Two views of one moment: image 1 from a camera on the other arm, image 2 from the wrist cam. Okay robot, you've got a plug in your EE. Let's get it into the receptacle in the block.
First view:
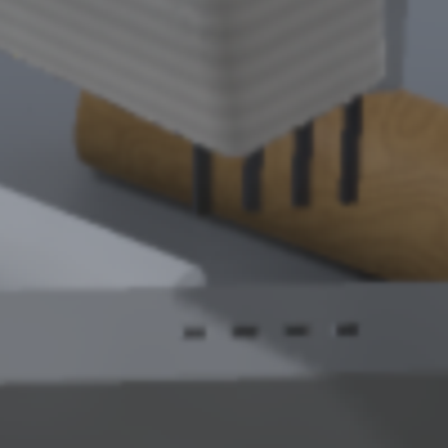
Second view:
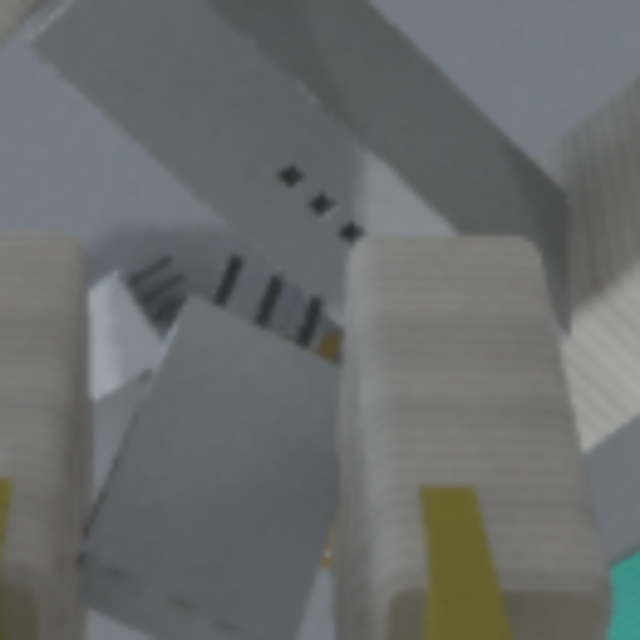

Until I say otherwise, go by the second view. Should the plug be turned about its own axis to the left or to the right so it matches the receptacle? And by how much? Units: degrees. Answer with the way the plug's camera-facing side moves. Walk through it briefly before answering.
Across its tip, its midline runs from (229, 258) to (361, 324)
Matched to the receptacle, that would run from (244, 242) to (346, 339)
So it's rolled about 21° to the left
Answer: Right, 21°

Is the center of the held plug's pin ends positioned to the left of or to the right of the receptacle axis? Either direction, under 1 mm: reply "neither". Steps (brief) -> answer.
Tip at (295, 291), receptacle at (337, 220)
Gap along the axis ≈ 5.5 mm
Pushed straight in, it lands at (304, 237)
Its miss has a component of 30.8 px to the left
Scale that way ≈ 17.26 px/mm
Offset = 30.8 / 17.26 = 1.8 mm
Answer: Left

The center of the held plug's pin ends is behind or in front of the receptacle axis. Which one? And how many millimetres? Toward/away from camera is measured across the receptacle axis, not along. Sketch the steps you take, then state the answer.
The second view: tip at (295, 291), receptacle at (337, 220)
The first view: tip at (276, 208), receptacle at (270, 330)
Let g be the gap along the axis, d the offset away from the second view's camera, and s the offset to the right in the second view
s ≈ -1.8 mm
In the second view it looks 4.2 mm out along the axis: 0.55 g + 0.84 d + 0.01 s = 4.2
In the first view it looks 5.9 mm out along the axis: 0.88 g + 0.37 d - 0.29 s = 5.9
Solving: g = 5.5 mm, d = 1.4 mm
Answer: Behind, 1.4 mm

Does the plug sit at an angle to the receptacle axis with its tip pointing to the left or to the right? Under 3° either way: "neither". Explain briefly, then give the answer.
Tip at (295, 291)
20 mm back along its center line: (205, 537)
If it were straight, that would be at (261, 526)
The difference has a component of 54.6 px to the left
At about 20.24 px/mm, that's 54.6 / 20.24 = 2.7 mm
Its rear end leans asin(2.7 / 20) = 8° that way, so its tip points to the right
Answer: Right

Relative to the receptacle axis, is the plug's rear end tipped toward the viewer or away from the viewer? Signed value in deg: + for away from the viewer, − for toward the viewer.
+4

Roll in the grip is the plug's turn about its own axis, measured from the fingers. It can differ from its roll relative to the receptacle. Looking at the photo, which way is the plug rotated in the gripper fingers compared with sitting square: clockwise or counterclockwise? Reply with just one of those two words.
clockwise

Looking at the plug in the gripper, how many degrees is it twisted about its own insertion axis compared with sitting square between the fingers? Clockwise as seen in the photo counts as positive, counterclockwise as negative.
22°

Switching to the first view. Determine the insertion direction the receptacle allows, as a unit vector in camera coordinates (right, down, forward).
[0.03, 0.82, 0.57]

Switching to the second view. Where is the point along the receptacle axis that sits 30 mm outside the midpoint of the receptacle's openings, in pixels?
(292, 571)

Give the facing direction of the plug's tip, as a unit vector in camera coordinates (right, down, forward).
[0.29, -0.68, 0.68]

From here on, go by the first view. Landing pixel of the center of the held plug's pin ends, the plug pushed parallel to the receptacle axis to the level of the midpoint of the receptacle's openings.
(279, 308)
